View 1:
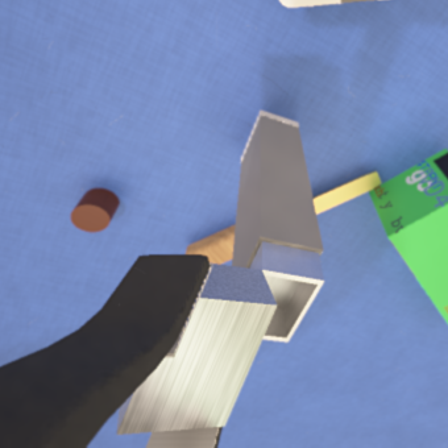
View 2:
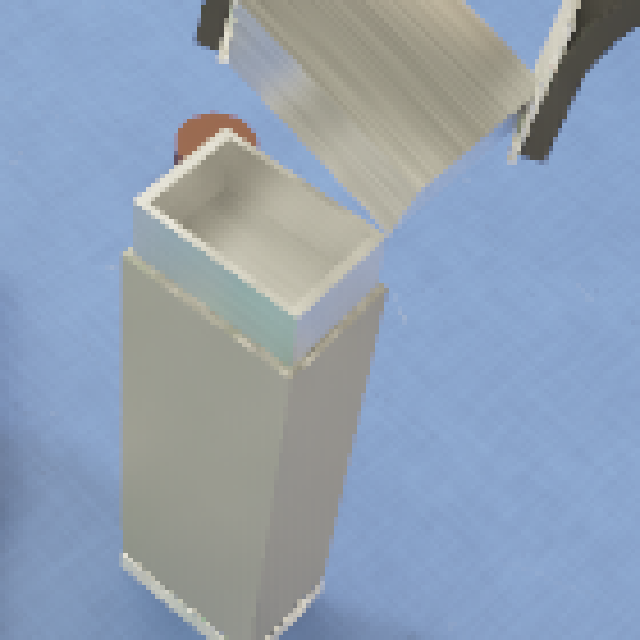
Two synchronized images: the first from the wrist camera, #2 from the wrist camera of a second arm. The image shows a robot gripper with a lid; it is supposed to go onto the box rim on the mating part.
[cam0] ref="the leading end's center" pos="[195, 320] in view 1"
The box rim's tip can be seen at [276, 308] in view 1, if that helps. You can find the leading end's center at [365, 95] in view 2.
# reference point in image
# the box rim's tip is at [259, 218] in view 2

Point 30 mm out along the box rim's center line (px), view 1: [280, 411]
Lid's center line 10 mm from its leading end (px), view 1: [198, 347]
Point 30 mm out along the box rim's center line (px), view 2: [275, 71]
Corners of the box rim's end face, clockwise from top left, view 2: [132, 200], [225, 127], [387, 235], [297, 318]
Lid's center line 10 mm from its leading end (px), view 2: [381, 64]
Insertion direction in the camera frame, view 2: [-0.06, 0.61, 0.79]
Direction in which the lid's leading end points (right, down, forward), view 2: [-0.17, 0.34, 0.93]
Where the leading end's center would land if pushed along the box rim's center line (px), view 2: [359, 128]
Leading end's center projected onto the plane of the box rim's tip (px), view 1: [199, 299]
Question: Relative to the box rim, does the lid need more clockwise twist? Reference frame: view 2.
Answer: No.
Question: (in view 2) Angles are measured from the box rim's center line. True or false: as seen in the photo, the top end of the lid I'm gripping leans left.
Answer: False
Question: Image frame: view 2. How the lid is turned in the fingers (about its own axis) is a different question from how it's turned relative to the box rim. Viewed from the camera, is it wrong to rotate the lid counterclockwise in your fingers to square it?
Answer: No
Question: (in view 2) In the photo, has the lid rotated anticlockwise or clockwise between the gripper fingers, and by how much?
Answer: It has rotated 28° clockwise between the fingers.
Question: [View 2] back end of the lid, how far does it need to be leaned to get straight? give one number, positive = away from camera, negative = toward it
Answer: +17°
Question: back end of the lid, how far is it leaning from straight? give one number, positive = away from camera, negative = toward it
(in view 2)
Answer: -17°
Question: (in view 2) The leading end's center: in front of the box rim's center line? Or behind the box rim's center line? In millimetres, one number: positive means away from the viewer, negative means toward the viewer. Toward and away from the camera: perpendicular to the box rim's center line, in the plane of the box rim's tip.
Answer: 21.3
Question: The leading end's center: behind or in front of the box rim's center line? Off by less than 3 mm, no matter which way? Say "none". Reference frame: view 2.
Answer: Behind
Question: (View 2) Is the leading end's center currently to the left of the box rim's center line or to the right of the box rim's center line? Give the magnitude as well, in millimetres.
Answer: 13.1 mm right
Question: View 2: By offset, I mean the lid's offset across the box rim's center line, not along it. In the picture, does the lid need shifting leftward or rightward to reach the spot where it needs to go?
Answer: It needs shifting leftward.
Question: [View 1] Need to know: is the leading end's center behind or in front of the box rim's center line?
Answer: In front
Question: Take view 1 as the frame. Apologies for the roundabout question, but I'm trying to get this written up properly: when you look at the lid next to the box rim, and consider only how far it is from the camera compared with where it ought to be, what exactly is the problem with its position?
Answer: It's too close to the camera
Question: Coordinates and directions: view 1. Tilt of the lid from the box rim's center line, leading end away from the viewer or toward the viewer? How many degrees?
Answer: 14° away
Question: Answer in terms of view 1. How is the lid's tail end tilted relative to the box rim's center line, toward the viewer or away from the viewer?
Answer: Toward
